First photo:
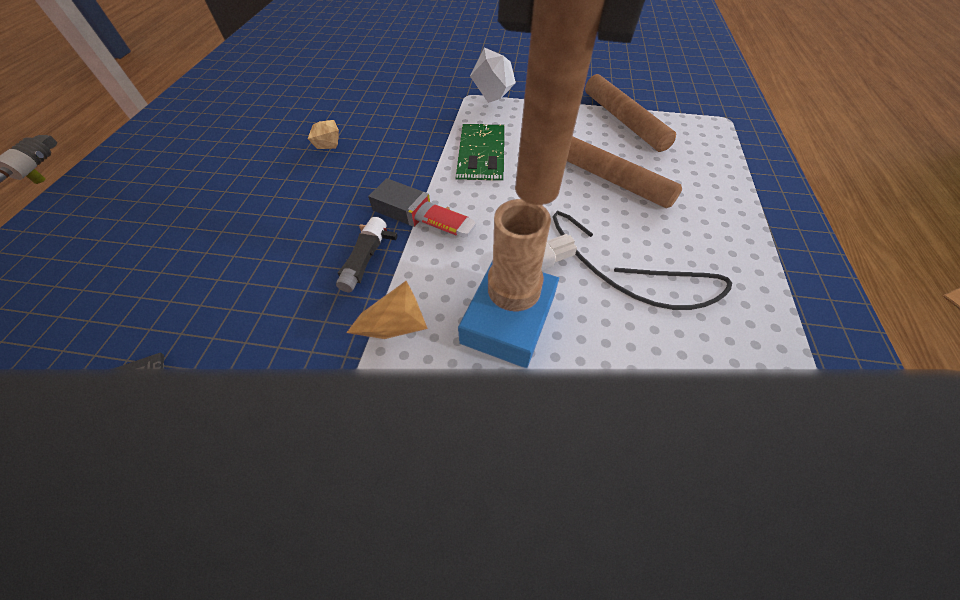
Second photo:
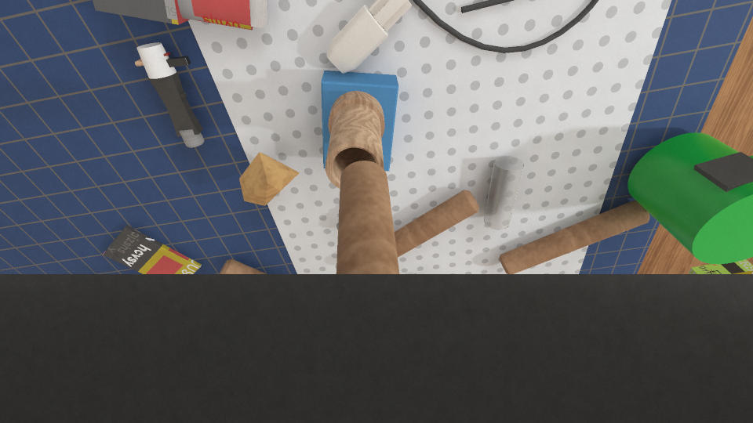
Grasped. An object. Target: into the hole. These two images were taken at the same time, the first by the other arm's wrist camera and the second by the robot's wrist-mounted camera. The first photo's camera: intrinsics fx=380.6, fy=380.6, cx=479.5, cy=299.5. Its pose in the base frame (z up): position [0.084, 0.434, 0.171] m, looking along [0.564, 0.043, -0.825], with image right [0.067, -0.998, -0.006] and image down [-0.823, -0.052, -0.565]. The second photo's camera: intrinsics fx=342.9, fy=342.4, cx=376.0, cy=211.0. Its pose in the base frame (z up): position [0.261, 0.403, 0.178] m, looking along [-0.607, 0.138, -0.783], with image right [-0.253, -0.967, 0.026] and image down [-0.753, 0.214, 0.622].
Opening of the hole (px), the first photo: [522, 217]
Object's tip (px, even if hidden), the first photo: [536, 192]
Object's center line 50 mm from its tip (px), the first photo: [560, 48]
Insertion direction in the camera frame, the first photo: [0.01, 0.57, 0.82]
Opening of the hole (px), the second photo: [354, 168]
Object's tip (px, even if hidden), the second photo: [363, 176]
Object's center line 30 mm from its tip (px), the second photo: [366, 239]
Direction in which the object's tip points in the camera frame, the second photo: [-0.05, -0.67, 0.74]
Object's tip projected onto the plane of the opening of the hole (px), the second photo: [363, 161]
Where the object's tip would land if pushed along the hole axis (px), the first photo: [533, 214]

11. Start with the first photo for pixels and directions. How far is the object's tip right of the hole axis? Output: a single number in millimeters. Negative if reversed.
4.1

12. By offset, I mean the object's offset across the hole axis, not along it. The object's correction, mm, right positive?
-4.1 mm

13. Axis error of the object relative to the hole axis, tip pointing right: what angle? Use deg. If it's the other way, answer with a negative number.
-1

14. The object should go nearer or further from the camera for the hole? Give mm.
Nearer, 2.5 mm.

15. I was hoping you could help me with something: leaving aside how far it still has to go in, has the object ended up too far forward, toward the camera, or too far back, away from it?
back

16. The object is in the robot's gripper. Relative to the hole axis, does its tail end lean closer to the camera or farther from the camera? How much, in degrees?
Closer, 4 degrees

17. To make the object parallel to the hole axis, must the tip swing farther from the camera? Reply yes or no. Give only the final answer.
No
